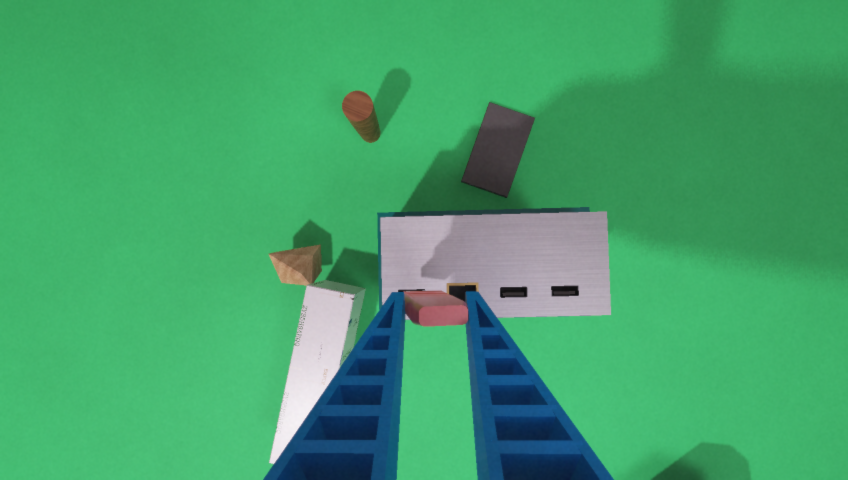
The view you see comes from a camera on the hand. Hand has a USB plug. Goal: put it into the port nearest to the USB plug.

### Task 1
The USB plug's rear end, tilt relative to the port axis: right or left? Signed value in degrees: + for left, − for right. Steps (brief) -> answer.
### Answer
Tip at (417, 296)
30 mm back along its center line: (431, 306)
If it were straight, that would be at (415, 306)
The difference has a component of 16.4 px right
At about 2.95 px/mm, that's 16.4 / 2.95 = 5.6 mm
Its rear end leans asin(5.6 / 30) = 11° that way, so its tip points left
Answer: -11
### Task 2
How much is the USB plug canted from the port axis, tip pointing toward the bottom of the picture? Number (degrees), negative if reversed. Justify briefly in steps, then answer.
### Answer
Tip at (417, 296)
30 mm back along its center line: (431, 306)
If it were straight, that would be at (415, 306)
The difference has a component of 0.6 px toward the bottom of the picture
At about 2.97 px/mm, that's 0.6 / 2.97 = 0.2 mm
Its rear end leans asin(0.2 / 30) = 0° that way
Answer: 0
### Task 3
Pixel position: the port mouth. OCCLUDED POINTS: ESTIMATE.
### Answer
(411, 294)
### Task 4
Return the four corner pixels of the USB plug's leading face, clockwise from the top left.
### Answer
(403, 291), (431, 290), (431, 301), (403, 302)
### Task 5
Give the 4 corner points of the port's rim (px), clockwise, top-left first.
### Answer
(398, 289), (425, 289), (425, 299), (398, 300)
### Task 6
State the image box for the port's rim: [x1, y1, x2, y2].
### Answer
[398, 289, 425, 300]
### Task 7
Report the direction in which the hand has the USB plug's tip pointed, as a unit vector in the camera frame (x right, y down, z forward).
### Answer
[-0.17, 0.02, 0.98]
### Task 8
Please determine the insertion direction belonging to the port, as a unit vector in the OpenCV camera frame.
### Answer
[0.01, 0.03, 1.00]
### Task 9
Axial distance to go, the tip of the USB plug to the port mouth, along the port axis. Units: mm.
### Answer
Unclear from nearly end-on: roughly 1 to 20 mm. A side view would settle it.
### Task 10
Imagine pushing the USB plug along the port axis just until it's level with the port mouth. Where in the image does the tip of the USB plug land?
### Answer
(418, 292)
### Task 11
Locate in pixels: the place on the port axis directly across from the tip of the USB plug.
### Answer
(410, 298)
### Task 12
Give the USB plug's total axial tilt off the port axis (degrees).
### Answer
11°
